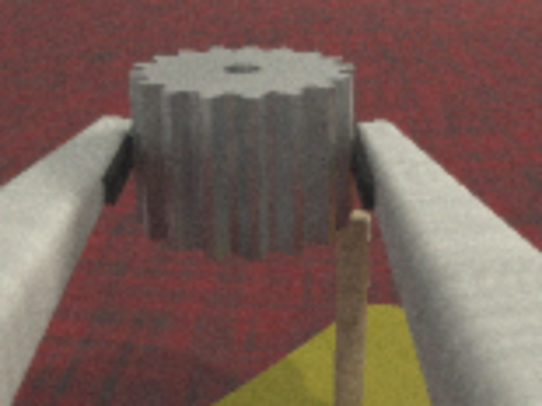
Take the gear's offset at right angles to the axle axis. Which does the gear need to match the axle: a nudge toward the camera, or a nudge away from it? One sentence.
It needs a nudge away from the camera.
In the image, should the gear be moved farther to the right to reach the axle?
Yes
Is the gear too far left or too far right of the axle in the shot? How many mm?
Left, 17.3 mm
